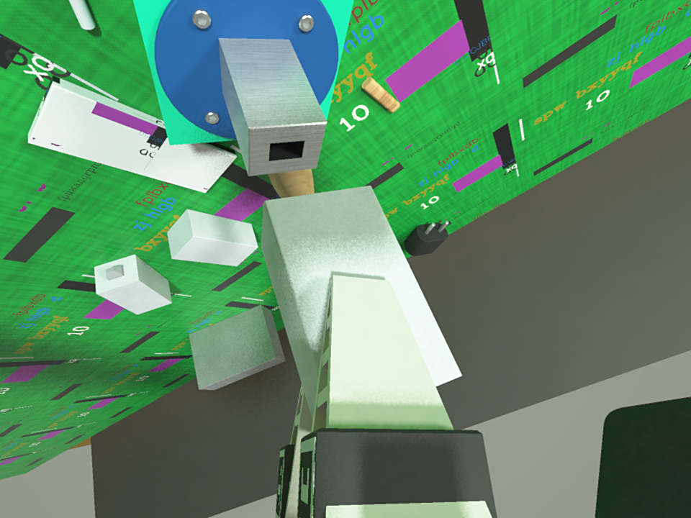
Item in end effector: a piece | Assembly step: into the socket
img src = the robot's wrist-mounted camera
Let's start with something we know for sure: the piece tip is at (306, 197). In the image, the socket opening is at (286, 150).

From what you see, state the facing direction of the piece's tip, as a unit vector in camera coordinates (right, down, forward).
[-0.34, -0.85, 0.40]

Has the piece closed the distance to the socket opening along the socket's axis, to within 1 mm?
No

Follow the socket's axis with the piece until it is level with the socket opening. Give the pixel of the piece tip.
(287, 147)

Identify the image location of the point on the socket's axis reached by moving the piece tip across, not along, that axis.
(305, 201)

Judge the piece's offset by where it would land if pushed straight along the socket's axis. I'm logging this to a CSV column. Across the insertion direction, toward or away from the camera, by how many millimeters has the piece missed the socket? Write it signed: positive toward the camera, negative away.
1.5

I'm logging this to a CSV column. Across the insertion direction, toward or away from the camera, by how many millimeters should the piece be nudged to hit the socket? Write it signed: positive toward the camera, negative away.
-1.5

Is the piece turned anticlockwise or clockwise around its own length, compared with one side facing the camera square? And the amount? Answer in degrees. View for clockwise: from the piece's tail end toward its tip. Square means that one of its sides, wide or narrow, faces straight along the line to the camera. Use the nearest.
Clockwise, 20°
